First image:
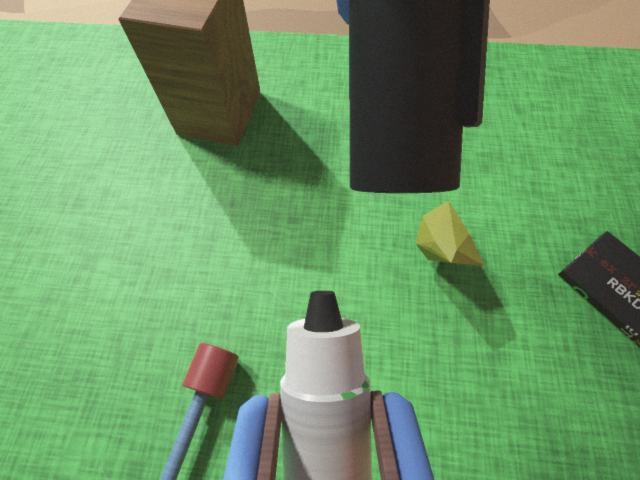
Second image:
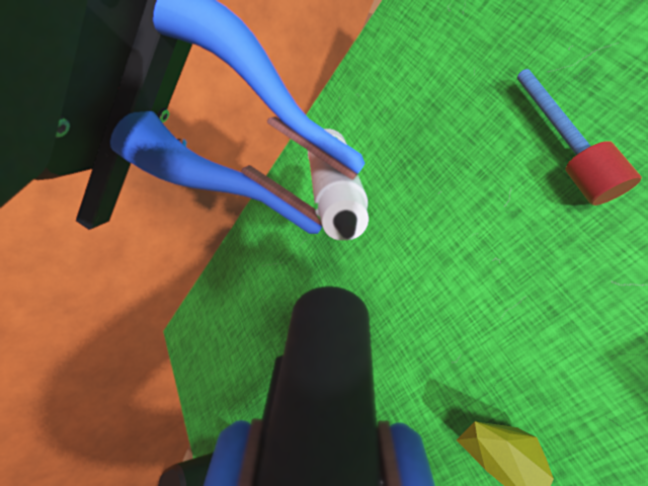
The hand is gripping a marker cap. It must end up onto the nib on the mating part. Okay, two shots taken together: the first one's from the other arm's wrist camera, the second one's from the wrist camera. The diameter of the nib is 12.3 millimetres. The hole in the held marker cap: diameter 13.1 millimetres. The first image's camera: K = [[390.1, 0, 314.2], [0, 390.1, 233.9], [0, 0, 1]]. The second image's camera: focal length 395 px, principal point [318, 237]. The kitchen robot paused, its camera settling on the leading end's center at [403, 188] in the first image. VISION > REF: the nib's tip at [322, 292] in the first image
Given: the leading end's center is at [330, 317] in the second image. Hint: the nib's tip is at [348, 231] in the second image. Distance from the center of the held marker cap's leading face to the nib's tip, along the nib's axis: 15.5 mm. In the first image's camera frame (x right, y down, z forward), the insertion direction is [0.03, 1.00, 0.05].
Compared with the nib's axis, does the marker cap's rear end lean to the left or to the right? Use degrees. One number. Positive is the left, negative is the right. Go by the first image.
-1
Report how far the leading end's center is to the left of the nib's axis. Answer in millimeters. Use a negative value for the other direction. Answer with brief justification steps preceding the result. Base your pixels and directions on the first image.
Leading end at [403, 188], nib at [322, 292]
Gap along the axis ≈ 15.5 mm
Pushed straight on, it lands at [404, 288]
Its miss has a component of 82.3 px to the right
Scale that way ≈ 6.56 px/mm
Offset = 82.3 / 6.56 = 12.5 mm
Answer: -12.5
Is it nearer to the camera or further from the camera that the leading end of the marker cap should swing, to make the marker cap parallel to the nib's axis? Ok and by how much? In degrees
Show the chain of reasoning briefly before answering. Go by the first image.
If it were straight, the marker cap would be seen about 93° from end-on
It's seen about 85° from end-on
Its rear end leans 93 - 85 = 8° nearer to the camera, so its leading end points further from the camera
Answer: Nearer, 8°
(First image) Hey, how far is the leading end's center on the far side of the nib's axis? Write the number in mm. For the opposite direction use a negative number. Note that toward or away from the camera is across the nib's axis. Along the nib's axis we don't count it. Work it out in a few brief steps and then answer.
The first image: leading end at [403, 188], nib at [322, 292]
The second image: leading end at [330, 317], nib at [348, 231]
Let g be the gap along the axis, d the offset away from the first image's camera, and s the offset to the right in the first image
s ≈ 12.5 mm
In the first image it looks 15.5 mm out along the axis: 0.98 g + 0.2 d - 0.02 s = 15.5
In the second image it looks -8.0 mm across the axis (right is positive): 0.63 d - 0.78 s = -8.0
Solving: g = 15.5 mm, d = 2.8 mm
Answer: 2.8
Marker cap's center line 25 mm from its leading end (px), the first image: [407, 10]
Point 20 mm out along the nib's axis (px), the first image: [318, 160]
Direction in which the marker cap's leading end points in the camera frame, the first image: [0.02, 0.98, 0.20]
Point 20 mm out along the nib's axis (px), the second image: [361, 285]
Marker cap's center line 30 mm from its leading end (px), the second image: [321, 450]
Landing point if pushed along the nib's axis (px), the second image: [324, 273]
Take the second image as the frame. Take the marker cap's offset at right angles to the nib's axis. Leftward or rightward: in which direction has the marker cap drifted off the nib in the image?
Leftward
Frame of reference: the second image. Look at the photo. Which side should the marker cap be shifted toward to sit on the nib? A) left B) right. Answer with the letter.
B
